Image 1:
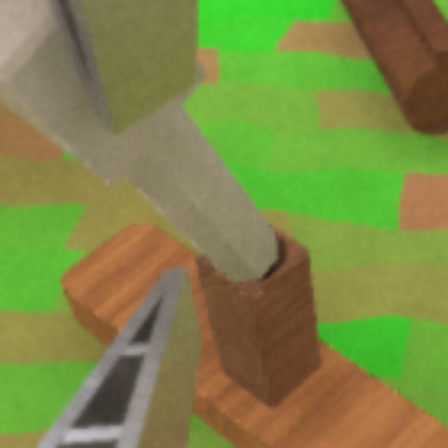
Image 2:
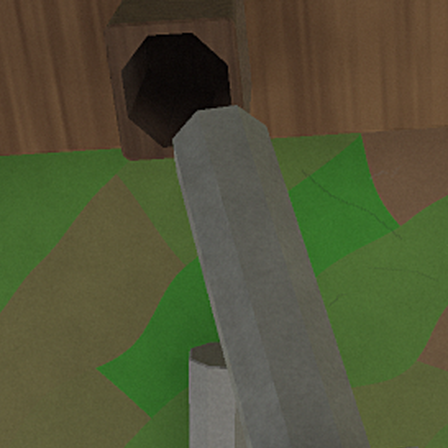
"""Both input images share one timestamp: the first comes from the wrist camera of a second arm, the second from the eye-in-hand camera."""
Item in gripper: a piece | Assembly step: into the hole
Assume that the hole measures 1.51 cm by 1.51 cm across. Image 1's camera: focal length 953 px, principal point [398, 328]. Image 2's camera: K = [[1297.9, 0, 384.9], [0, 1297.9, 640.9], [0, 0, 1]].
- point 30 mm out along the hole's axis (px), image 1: [232, 149]
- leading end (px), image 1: [245, 250]
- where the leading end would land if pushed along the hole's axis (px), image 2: [223, 130]
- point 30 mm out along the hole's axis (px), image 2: [162, 143]
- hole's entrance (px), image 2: [177, 91]
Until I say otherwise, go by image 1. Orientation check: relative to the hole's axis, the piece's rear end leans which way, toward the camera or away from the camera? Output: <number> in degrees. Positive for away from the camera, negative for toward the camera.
-22.1
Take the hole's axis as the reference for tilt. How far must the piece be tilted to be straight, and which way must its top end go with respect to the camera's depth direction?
22.1 degrees, top end away from the camera
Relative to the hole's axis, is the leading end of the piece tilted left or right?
right
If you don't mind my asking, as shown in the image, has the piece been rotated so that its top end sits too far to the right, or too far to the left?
Its top end sits 12.2° too far to the left.
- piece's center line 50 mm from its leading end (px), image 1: [155, 147]
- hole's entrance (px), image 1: [251, 254]
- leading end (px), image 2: [220, 148]
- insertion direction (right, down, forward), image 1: [0.00, 0.62, 0.78]
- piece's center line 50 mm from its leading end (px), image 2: [296, 407]
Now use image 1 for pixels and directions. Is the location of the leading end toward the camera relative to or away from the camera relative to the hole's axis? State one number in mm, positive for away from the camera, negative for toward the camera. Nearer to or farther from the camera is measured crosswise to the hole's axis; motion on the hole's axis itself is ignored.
-8.2
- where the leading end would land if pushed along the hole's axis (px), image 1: [251, 282]
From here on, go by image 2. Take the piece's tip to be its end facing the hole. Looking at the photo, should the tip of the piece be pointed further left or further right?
It should be pointed further right.
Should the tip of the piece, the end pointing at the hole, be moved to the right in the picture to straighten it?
Yes
